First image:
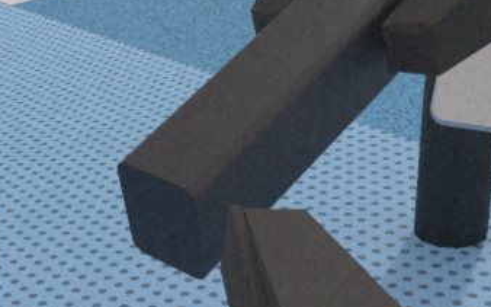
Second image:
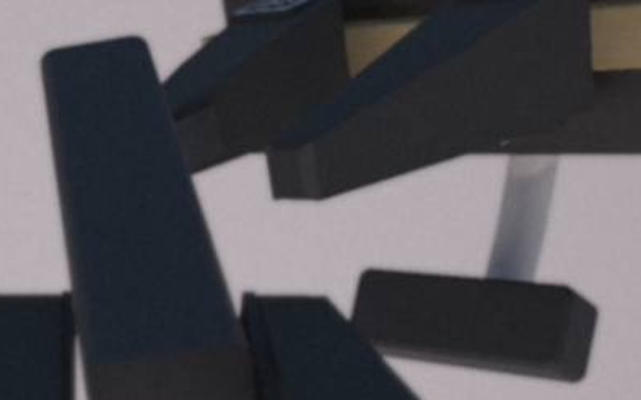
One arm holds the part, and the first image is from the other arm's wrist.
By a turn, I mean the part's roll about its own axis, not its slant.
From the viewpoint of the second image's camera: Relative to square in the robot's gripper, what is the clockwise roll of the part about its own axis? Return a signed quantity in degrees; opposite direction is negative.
-9
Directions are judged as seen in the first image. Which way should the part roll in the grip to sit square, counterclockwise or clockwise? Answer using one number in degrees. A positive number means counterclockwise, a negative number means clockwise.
9
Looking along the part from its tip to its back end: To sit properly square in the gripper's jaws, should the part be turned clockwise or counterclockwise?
Counterclockwise
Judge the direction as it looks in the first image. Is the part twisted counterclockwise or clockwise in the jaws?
Clockwise
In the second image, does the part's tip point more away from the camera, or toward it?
Away
